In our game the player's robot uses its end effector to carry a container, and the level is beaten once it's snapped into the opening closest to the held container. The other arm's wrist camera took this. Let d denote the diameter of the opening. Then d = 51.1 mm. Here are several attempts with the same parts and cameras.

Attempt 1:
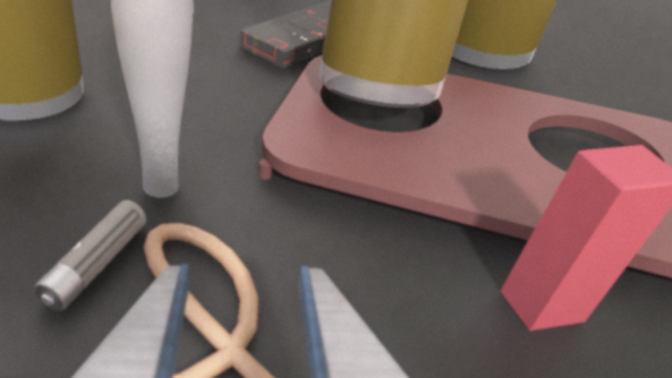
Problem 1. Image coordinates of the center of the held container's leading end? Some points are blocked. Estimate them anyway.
(377, 88)
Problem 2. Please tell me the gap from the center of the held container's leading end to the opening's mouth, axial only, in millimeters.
5 mm

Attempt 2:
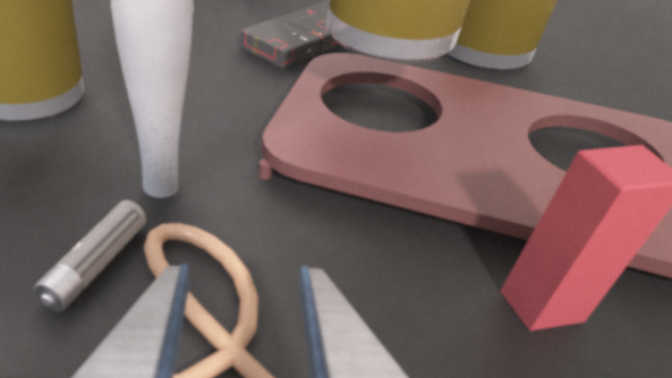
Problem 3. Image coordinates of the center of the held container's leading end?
(389, 35)
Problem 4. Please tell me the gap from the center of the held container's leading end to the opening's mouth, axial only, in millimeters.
26 mm

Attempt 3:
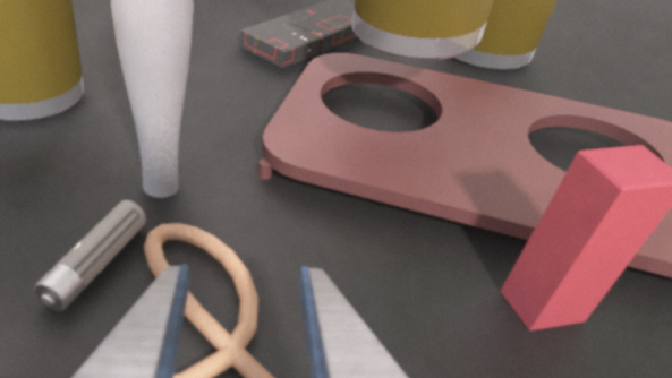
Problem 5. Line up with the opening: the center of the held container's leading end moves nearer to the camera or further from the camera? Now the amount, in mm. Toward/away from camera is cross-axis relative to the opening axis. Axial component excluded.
Nearer, 6 mm
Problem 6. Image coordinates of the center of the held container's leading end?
(414, 32)
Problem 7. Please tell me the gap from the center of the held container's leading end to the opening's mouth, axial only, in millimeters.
27 mm

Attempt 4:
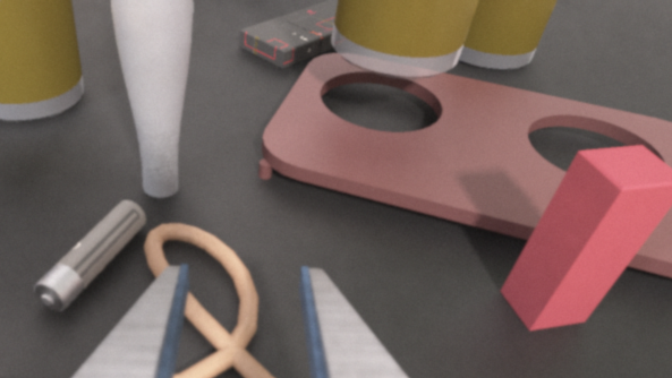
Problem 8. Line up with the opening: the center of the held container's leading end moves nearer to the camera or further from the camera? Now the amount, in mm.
0 mm
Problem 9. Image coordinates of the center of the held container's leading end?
(393, 51)
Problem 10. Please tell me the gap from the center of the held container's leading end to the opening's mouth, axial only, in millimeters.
20 mm

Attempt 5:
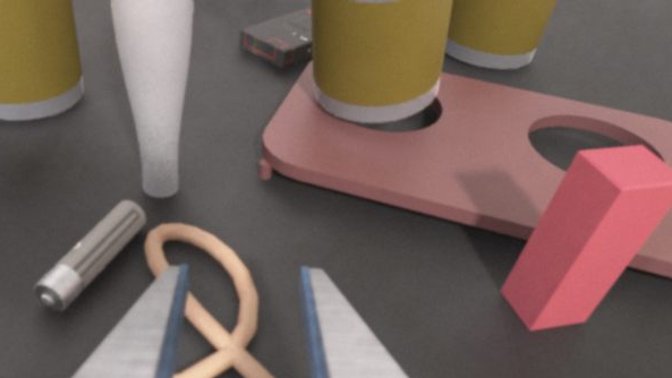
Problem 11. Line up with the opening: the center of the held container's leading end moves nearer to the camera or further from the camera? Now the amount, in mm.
Further, 4 mm
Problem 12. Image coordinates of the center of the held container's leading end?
(374, 89)
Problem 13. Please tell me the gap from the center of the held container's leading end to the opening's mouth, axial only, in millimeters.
6 mm
